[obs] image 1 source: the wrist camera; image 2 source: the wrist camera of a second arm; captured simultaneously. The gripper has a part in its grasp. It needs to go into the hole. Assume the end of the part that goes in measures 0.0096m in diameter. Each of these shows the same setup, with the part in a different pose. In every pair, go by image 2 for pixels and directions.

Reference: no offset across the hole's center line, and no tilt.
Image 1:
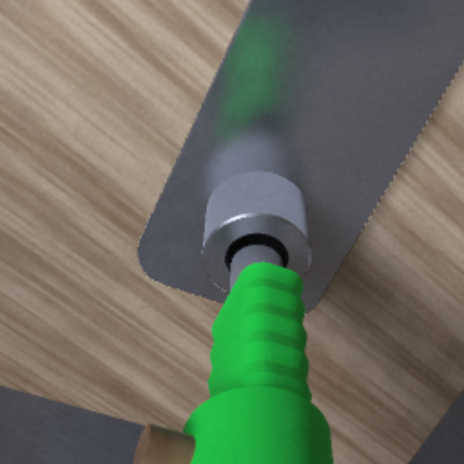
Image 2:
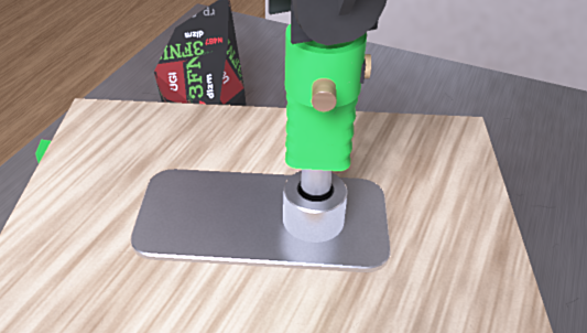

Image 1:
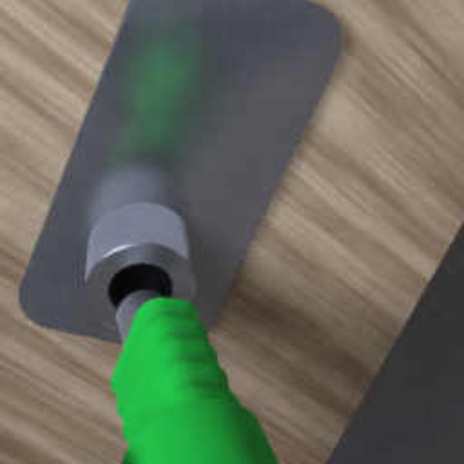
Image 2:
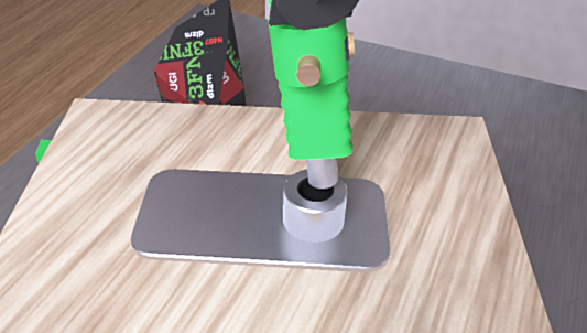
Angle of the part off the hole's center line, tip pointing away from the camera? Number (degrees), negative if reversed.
-8
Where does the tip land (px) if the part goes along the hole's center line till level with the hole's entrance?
(322, 187)
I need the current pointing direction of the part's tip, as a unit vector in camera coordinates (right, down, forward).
[0.13, 0.85, 0.51]

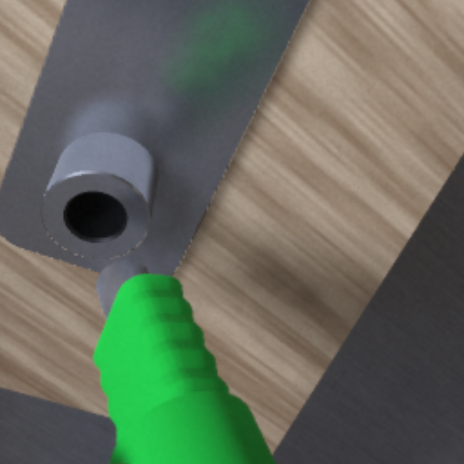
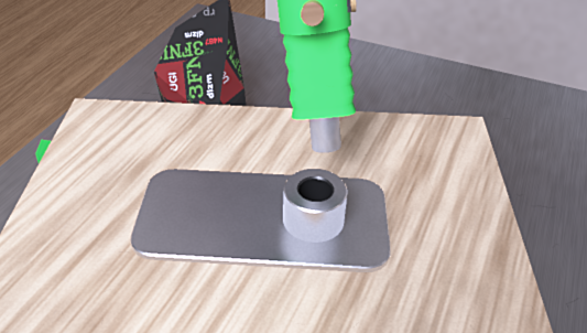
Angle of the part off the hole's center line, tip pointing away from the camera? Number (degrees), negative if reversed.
-20
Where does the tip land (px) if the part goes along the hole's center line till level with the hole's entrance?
(324, 172)
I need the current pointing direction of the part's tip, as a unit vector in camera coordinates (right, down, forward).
[0.12, 0.94, 0.32]

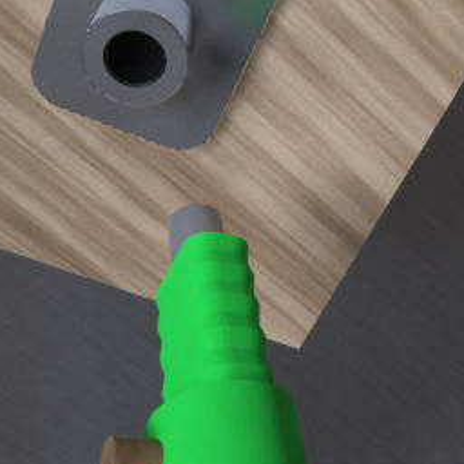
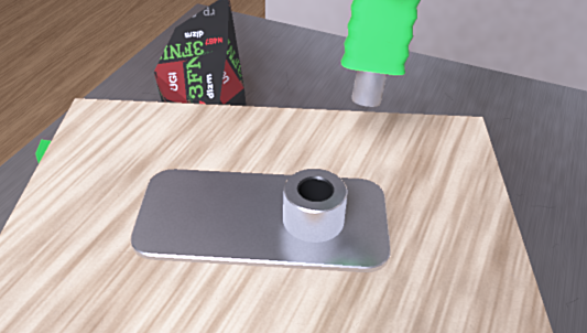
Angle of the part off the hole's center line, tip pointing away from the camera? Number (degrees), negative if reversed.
-15
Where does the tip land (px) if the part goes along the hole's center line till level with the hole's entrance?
(359, 150)
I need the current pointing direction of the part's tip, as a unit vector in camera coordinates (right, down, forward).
[-0.12, 0.90, 0.42]

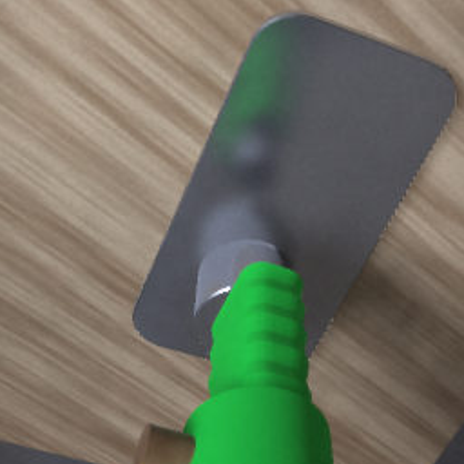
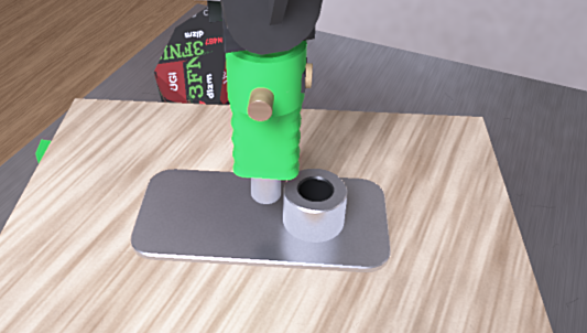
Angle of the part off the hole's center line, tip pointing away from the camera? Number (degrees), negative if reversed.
0
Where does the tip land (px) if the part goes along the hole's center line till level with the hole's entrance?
(266, 194)
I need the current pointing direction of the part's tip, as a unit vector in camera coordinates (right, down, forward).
[0.00, 0.77, 0.64]

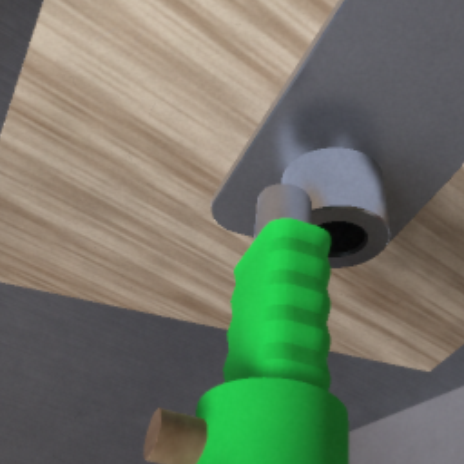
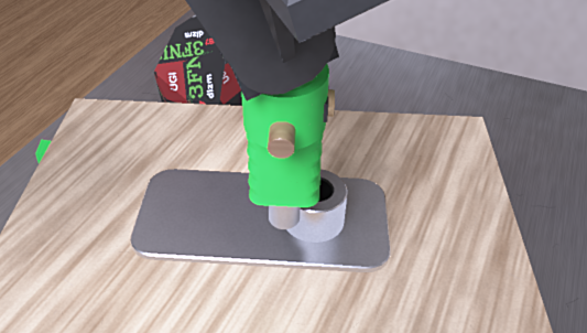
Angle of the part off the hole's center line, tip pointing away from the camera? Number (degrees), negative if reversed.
4
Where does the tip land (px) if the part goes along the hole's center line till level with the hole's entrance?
(284, 221)
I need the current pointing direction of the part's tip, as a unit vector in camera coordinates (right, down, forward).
[0.01, 0.73, 0.69]
